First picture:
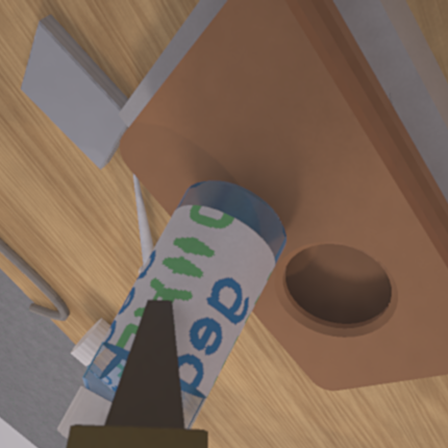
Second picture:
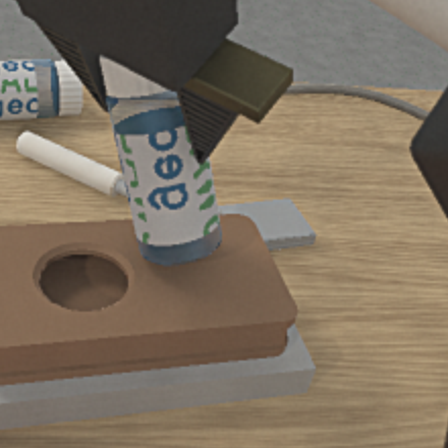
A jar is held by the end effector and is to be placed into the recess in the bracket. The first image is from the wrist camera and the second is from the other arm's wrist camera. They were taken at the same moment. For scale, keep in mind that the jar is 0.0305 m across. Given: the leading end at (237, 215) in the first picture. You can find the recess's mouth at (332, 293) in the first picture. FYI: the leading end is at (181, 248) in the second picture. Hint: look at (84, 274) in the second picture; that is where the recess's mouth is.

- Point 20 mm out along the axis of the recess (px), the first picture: (310, 340)
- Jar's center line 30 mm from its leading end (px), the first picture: (186, 310)
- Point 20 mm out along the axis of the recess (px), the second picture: (86, 231)
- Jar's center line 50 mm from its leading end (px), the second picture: (156, 115)
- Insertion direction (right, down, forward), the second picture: [-0.11, 0.74, 0.66]
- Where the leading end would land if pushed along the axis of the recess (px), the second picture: (179, 258)
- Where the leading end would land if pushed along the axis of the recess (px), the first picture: (245, 205)

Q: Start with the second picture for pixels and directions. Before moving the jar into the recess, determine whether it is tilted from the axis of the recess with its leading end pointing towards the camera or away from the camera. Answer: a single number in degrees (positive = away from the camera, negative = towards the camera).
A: -14

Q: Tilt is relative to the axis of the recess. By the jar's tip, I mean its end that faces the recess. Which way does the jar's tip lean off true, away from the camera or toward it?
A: Toward

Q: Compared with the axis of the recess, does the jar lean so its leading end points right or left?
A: Right

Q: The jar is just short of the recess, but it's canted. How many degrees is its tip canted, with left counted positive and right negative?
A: -17°

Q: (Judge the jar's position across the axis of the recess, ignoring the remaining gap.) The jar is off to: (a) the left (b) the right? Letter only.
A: b

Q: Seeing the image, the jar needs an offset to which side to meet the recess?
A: The left

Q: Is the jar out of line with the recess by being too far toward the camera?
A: No

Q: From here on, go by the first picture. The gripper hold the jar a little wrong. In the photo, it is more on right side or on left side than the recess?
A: Left side

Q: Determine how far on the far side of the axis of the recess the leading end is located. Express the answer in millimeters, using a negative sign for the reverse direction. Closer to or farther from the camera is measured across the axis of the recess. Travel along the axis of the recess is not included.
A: -13
